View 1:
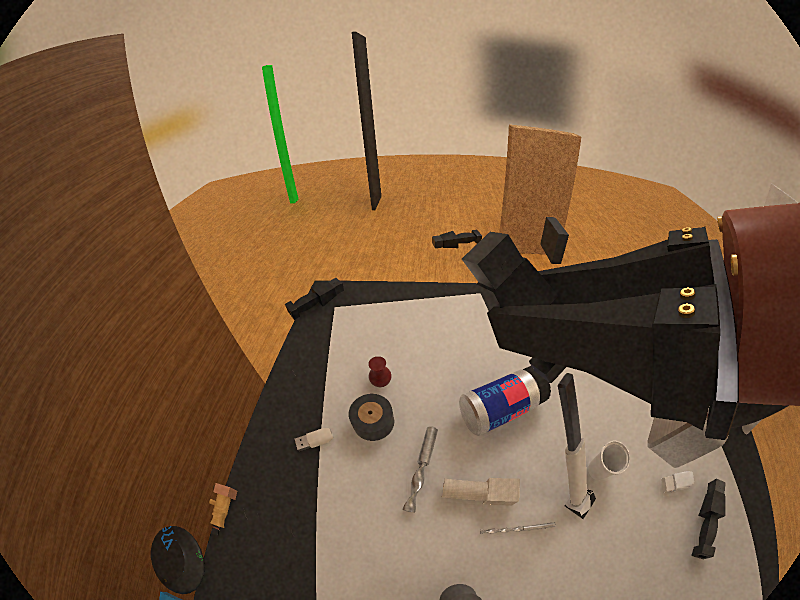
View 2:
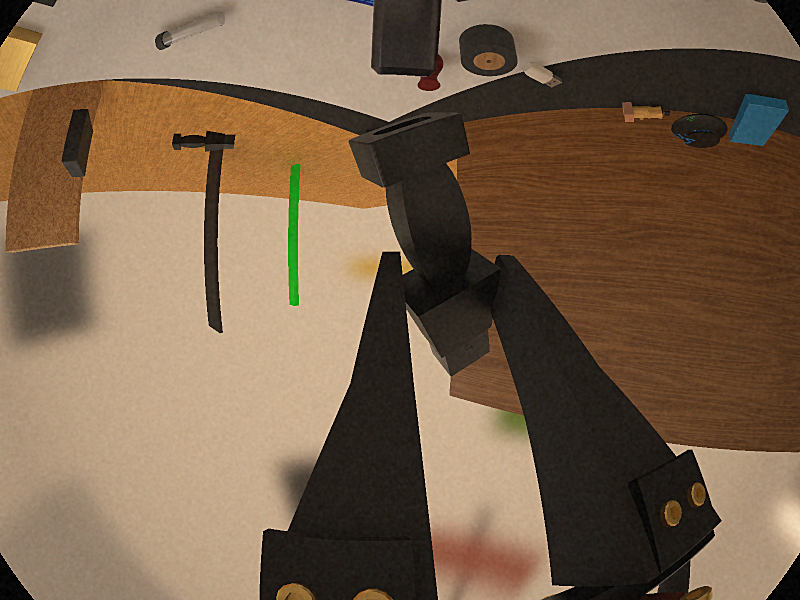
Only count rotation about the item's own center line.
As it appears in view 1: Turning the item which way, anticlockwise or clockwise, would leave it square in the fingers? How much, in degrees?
23 degrees anticlockwise

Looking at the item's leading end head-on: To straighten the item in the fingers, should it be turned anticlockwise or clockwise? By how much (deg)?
23 degrees clockwise

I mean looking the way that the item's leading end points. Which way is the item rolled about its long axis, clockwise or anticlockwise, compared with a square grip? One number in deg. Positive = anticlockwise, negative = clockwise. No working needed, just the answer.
-23

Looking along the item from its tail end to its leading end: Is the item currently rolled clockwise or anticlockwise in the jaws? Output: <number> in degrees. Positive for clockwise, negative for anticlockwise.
23
